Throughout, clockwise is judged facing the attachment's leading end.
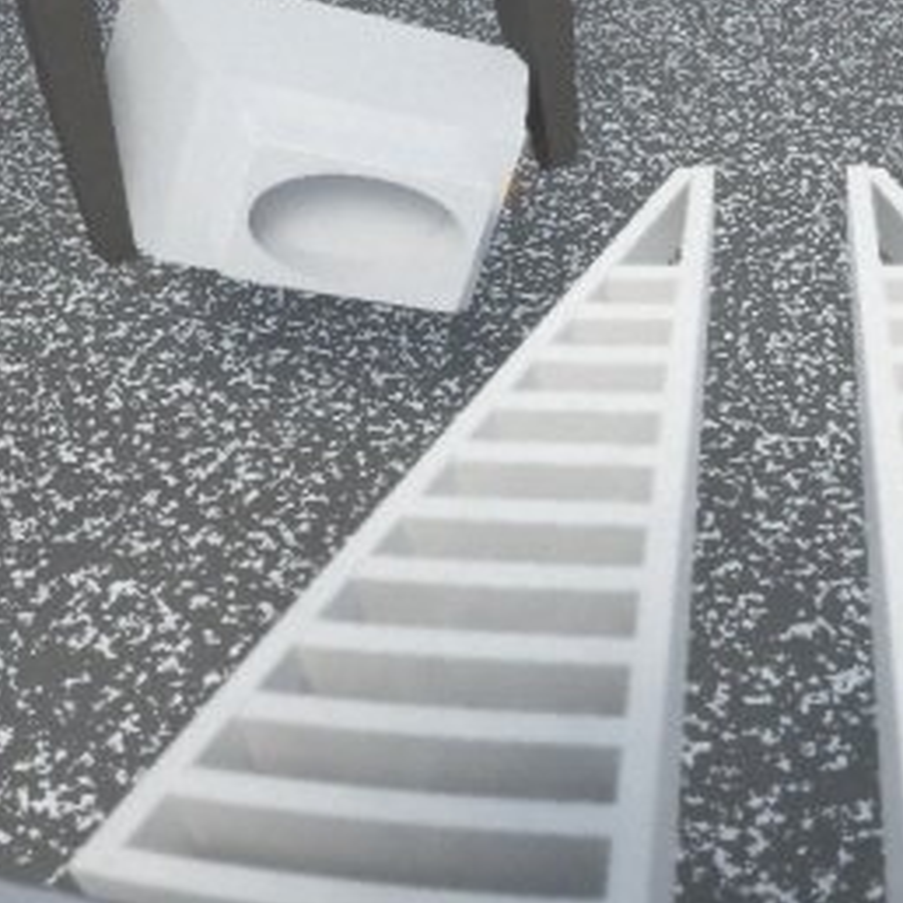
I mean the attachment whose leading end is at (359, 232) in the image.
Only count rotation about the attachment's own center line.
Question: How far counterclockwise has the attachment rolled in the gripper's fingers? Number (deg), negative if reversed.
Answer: -19
